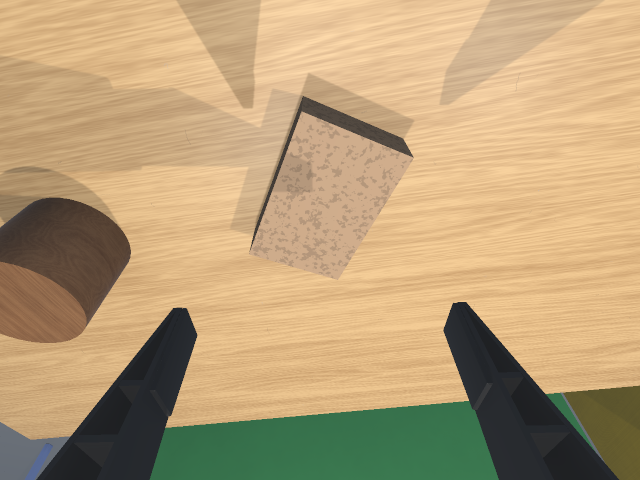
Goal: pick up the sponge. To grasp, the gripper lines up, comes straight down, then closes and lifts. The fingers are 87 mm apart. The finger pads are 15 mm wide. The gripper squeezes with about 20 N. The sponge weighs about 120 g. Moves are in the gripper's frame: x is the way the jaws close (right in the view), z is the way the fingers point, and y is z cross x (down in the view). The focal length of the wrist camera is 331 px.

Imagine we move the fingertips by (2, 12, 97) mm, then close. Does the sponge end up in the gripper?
Yes

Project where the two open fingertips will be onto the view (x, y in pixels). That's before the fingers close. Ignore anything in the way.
(249, 201) and (395, 198)

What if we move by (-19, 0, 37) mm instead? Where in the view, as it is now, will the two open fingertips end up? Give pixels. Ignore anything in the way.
(174, 252) and (376, 248)

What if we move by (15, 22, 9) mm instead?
(249, 337) and (464, 332)
